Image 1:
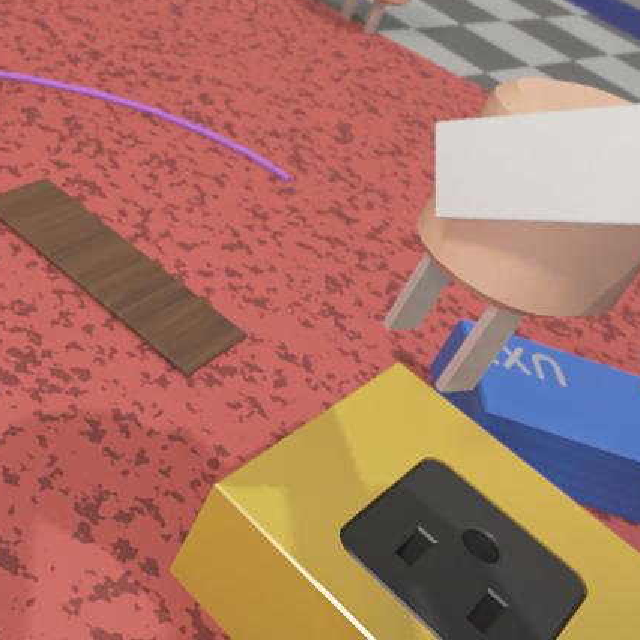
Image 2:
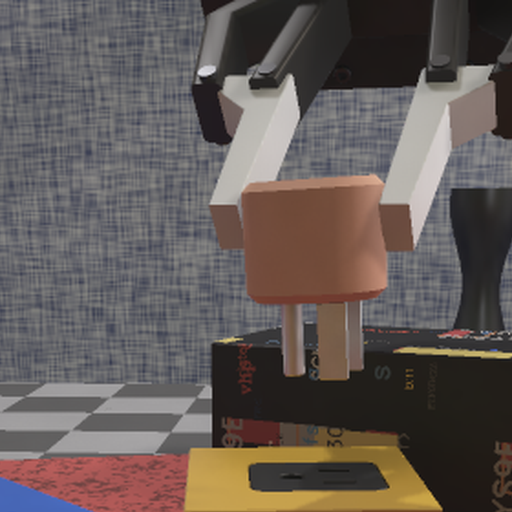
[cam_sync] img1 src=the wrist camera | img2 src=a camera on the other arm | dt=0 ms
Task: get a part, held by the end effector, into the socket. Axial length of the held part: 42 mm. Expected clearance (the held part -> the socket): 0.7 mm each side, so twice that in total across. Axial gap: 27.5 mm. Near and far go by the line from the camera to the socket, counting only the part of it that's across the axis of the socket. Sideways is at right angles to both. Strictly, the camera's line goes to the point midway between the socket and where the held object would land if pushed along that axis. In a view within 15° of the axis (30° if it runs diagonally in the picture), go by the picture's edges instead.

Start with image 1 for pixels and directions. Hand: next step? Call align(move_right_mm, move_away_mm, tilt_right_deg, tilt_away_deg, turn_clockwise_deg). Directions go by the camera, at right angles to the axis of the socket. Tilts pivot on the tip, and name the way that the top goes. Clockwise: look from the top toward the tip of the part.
align(18.3, -3.2, 0, -3, -21)
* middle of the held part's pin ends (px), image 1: [449, 356]
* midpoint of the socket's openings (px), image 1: [465, 561]
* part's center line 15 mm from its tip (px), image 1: [501, 279]
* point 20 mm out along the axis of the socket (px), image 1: [531, 479]
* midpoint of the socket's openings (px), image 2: [315, 475]
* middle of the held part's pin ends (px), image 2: [319, 375]
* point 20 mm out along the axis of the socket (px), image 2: [316, 394]
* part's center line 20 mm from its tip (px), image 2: [316, 284]
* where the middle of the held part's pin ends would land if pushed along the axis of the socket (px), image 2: [318, 494]
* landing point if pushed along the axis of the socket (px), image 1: [371, 473]
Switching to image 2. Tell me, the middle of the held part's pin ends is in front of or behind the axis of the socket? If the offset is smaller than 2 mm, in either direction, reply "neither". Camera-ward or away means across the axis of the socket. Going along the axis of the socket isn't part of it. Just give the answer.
in front
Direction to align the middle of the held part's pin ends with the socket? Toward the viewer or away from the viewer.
away
